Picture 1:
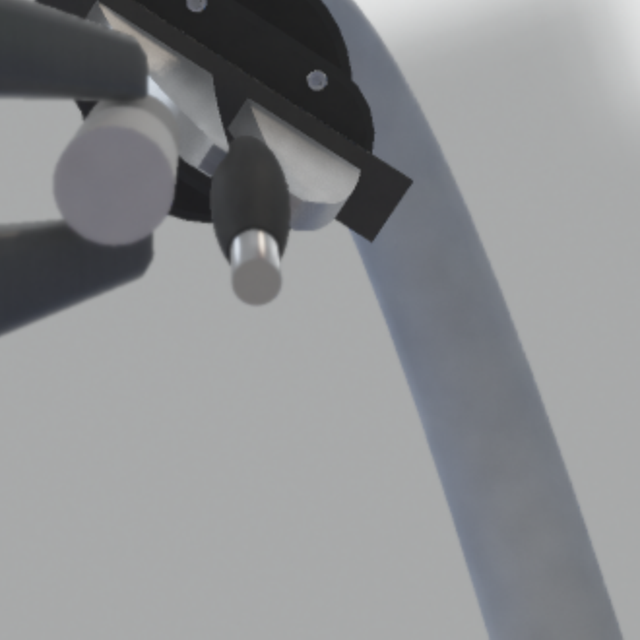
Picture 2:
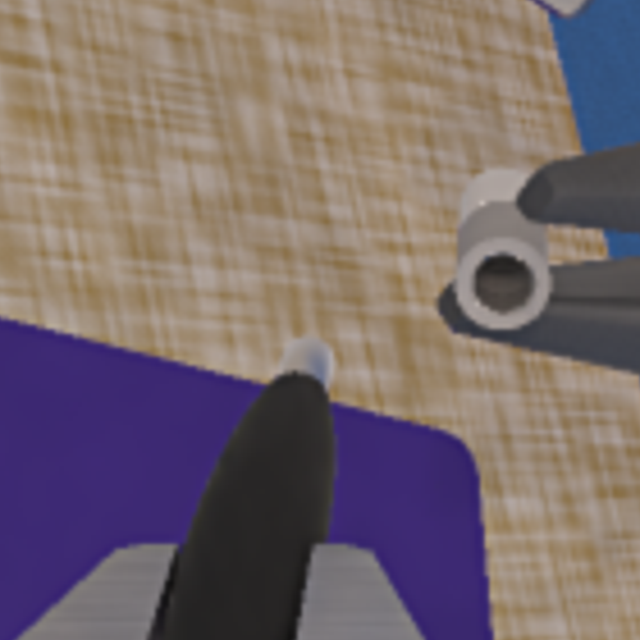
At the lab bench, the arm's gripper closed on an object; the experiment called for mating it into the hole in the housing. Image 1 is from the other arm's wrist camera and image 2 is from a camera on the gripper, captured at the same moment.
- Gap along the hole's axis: 4.5 mm
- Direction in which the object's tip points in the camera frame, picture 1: [-0.04, 0.21, -0.98]
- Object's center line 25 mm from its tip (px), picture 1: (251, 221)
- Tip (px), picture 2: (308, 361)
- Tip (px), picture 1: (256, 282)
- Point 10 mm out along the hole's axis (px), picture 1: (136, 124)
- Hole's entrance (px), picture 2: (502, 284)
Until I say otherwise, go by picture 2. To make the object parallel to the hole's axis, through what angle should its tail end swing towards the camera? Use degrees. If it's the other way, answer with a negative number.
-2
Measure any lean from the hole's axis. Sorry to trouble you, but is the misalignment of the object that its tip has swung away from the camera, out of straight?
Yes
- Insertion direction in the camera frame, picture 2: [0.02, -0.49, 0.87]
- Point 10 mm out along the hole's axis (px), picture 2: (503, 321)
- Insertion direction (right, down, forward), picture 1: [-0.01, 0.18, -0.98]
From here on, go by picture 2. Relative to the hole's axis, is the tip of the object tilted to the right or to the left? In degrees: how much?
0°
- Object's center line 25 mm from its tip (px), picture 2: (279, 463)
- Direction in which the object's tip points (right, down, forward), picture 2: [0.02, -0.46, 0.89]
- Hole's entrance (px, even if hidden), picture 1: (131, 138)
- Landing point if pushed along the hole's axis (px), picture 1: (258, 294)
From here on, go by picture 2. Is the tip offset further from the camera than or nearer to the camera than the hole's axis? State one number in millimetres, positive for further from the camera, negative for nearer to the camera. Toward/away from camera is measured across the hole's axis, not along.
8.7
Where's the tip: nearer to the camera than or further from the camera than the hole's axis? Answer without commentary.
Further
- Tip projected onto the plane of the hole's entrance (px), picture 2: (312, 344)
